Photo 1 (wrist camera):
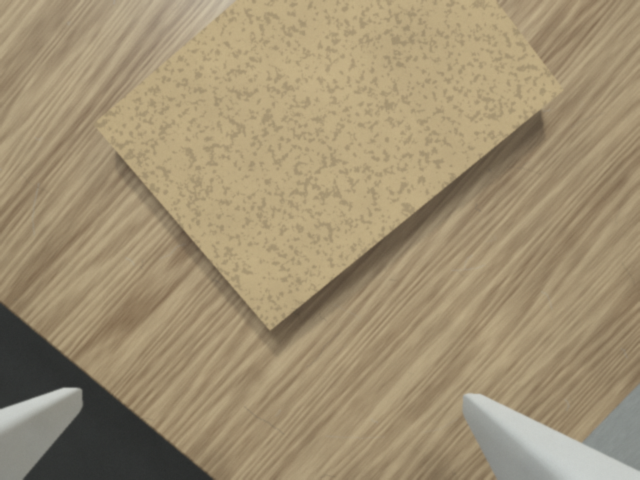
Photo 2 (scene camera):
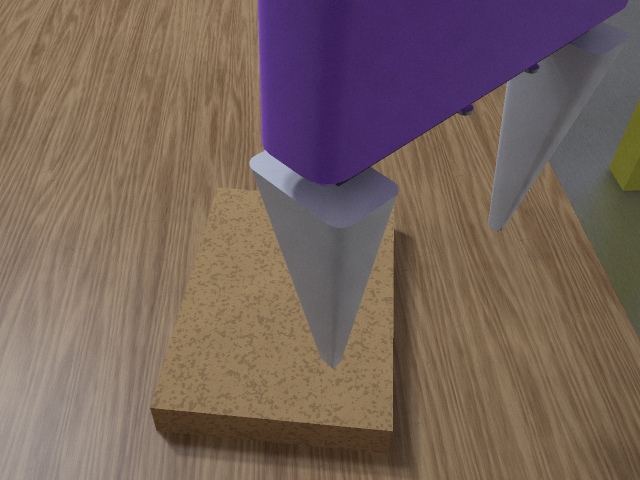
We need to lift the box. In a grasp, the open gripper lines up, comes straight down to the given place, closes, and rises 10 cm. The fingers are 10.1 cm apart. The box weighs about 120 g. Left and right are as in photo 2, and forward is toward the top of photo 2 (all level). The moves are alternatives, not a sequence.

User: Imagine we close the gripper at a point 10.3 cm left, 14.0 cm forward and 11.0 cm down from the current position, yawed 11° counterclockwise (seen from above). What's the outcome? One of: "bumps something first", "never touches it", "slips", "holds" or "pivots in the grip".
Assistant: slips

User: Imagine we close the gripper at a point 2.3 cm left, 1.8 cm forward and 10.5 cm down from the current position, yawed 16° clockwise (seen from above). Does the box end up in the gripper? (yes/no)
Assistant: no

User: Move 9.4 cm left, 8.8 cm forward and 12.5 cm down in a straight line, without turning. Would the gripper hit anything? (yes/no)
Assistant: yes
